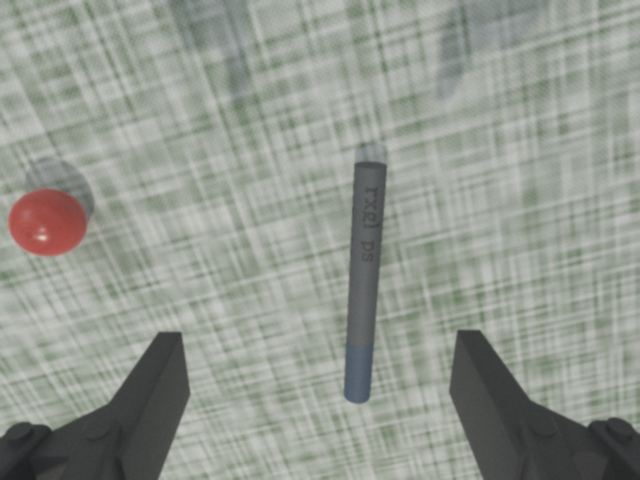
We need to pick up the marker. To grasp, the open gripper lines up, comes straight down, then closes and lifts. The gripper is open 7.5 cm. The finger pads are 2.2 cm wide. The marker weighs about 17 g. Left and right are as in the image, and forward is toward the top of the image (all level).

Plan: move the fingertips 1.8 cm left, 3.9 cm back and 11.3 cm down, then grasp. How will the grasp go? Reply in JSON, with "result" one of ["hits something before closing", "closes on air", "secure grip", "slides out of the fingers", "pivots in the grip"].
{"result": "hits something before closing"}

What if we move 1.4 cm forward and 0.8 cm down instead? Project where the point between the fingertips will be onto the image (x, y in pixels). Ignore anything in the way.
(319, 305)

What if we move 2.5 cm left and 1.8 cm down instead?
(240, 327)

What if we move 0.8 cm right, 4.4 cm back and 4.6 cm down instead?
(338, 380)
